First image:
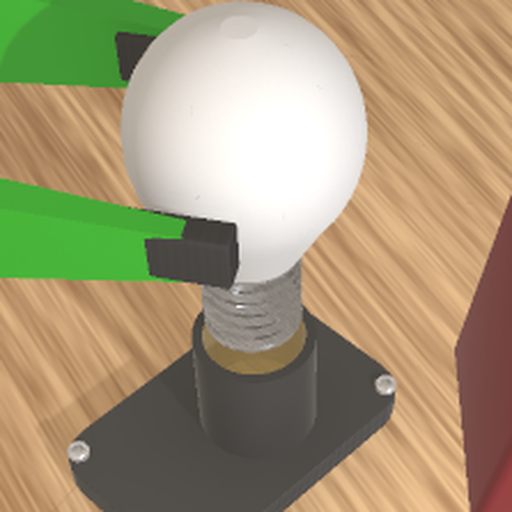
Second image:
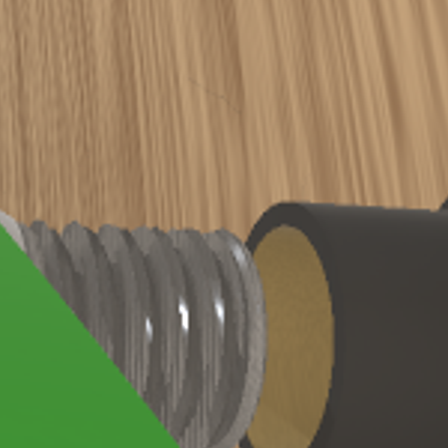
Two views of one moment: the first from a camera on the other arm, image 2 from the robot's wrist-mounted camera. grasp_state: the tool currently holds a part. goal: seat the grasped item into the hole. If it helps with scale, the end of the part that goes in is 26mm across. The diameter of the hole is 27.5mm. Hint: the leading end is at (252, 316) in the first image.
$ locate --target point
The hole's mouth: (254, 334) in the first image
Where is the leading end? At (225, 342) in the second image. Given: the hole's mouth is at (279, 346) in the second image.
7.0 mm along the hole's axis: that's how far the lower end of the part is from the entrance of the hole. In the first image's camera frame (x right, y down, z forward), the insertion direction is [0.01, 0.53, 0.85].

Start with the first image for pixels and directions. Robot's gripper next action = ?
It's lined up and straight, so guide it straight in.
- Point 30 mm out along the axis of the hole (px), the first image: (250, 250)
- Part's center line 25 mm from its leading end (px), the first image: (249, 246)
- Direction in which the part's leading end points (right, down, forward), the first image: [0.01, 0.52, 0.85]
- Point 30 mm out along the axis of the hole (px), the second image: (29, 340)
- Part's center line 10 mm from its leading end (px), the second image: (143, 340)
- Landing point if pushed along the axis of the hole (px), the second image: (280, 344)
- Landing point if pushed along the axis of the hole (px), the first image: (253, 335)
